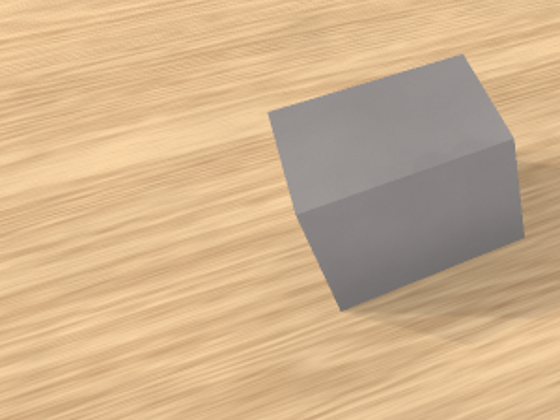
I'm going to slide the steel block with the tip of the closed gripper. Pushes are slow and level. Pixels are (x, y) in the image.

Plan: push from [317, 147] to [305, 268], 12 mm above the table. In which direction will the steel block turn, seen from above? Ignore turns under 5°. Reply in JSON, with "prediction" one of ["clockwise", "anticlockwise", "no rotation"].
{"prediction": "anticlockwise"}

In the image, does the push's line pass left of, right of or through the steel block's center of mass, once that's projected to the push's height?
Left of it

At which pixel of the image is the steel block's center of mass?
[403, 178]
